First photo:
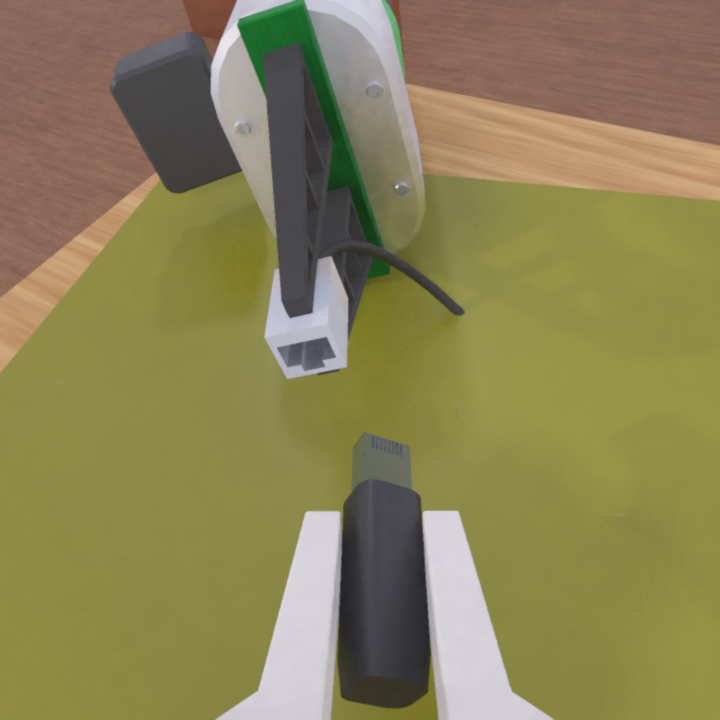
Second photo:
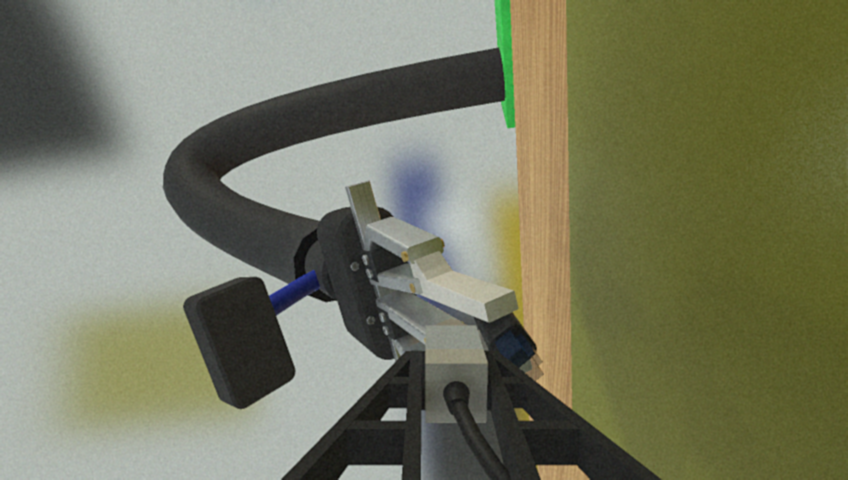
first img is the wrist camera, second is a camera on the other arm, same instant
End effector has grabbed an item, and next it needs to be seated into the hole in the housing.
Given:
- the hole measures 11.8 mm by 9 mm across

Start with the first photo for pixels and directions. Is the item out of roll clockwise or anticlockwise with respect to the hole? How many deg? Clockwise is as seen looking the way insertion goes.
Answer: clockwise, 41°
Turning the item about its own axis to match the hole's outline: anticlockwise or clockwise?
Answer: anticlockwise
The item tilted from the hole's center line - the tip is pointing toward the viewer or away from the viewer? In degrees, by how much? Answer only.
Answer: away, 3°
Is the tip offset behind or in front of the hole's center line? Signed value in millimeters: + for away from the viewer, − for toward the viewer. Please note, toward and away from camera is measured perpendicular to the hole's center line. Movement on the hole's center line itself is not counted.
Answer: 19.0
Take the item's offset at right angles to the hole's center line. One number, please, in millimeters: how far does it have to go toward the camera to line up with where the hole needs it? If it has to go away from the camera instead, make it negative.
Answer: +19.0 mm
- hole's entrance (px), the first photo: x=306, y=352
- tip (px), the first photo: x=381, y=446
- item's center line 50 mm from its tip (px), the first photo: x=383, y=667
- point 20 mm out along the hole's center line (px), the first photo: x=300, y=422
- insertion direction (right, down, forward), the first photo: [0.00, -0.71, 0.70]
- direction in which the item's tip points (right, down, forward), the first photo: [0.01, -0.68, 0.73]
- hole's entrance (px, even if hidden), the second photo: x=450, y=350
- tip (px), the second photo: x=524, y=367
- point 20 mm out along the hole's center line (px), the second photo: x=446, y=324
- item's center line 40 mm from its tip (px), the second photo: x=497, y=322
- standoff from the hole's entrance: 11.4 mm
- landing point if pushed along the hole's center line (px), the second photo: x=533, y=386
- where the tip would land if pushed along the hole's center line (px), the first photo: x=380, y=408
